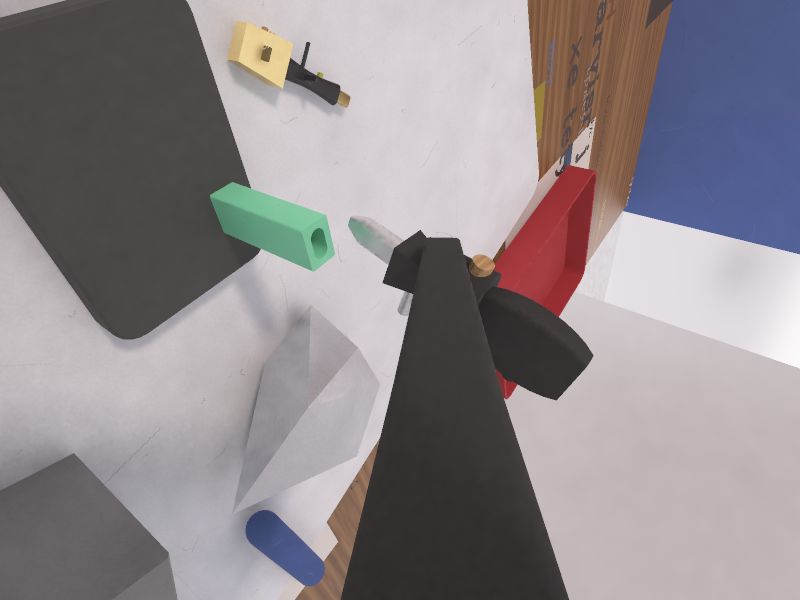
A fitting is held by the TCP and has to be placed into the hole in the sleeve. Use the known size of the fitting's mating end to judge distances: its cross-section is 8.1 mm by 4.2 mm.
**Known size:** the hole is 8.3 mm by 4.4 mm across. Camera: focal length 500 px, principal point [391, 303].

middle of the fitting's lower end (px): [350, 221]
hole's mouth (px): [319, 243]
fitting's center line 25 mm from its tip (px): [429, 276]
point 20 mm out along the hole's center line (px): [384, 269]
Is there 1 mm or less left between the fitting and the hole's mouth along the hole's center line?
yes
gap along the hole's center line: 1 mm
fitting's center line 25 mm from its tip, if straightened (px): [433, 249]
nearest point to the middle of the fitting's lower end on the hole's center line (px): [321, 244]
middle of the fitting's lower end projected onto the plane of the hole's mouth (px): [348, 220]
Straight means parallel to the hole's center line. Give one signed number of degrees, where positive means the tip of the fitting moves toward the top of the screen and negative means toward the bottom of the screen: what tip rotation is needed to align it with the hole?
-14
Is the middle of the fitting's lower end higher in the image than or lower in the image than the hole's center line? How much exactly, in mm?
8 mm higher
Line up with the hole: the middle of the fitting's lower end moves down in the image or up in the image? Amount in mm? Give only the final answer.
8 mm down
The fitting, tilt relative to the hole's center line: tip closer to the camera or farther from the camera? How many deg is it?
13° closer
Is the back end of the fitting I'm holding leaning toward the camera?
No.
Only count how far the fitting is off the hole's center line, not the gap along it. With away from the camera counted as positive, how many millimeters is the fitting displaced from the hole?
8 mm
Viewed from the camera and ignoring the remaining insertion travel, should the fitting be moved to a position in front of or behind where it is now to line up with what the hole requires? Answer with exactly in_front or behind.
in_front
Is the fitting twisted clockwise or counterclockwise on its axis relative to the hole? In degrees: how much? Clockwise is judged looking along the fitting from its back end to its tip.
9° clockwise
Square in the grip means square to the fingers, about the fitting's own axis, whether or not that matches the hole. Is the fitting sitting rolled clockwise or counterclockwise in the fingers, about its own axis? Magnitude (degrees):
0°
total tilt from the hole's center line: 19°
